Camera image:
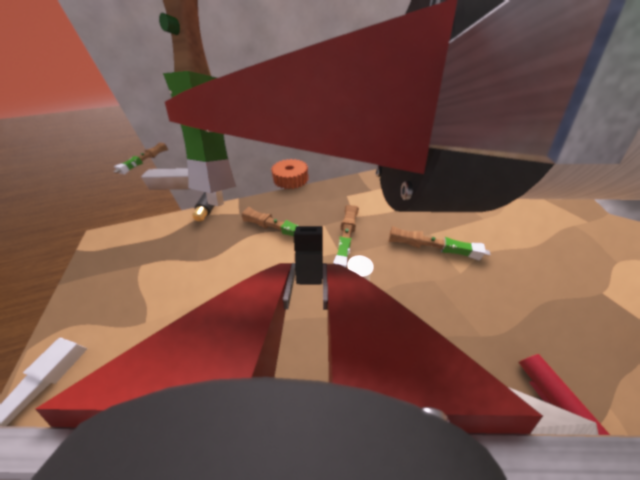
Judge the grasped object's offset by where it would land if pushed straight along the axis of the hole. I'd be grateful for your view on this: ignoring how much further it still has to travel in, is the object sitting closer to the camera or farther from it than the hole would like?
farther

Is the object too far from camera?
Yes

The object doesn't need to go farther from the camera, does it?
No, it doesn't.

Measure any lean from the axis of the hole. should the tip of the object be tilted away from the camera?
no

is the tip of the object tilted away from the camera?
yes

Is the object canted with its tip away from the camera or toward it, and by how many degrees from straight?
Tip away from the camera, 2°

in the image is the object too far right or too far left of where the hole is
too far left

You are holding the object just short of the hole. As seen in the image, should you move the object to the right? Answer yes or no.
Yes

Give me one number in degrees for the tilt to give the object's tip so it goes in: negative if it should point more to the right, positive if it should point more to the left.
-2°

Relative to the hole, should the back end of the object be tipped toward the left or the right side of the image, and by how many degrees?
Toward the left side, 2 degrees

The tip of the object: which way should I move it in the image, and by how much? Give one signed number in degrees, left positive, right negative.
-2°
